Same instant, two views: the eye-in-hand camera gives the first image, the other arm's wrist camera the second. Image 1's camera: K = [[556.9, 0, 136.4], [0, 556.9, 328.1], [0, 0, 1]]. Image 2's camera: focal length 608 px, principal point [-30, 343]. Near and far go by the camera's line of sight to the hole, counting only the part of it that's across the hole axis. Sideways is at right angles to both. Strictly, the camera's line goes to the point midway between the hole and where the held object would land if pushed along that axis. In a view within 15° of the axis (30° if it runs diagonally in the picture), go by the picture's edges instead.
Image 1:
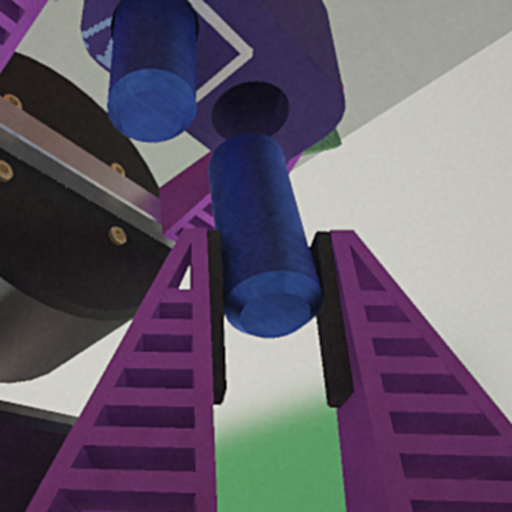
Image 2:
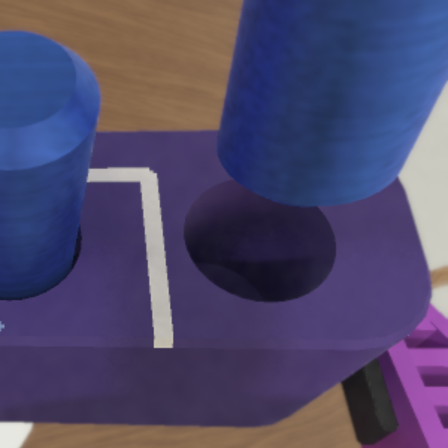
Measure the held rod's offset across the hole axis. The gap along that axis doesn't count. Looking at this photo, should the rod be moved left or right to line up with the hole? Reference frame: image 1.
It should be moved right.
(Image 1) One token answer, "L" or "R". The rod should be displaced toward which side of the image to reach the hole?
R
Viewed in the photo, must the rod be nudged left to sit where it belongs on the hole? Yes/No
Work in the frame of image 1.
No
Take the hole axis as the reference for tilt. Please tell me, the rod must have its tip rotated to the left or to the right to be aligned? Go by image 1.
To the right.
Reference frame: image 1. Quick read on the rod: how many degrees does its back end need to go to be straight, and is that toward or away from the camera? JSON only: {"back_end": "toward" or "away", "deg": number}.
{"back_end": "away", "deg": 12}
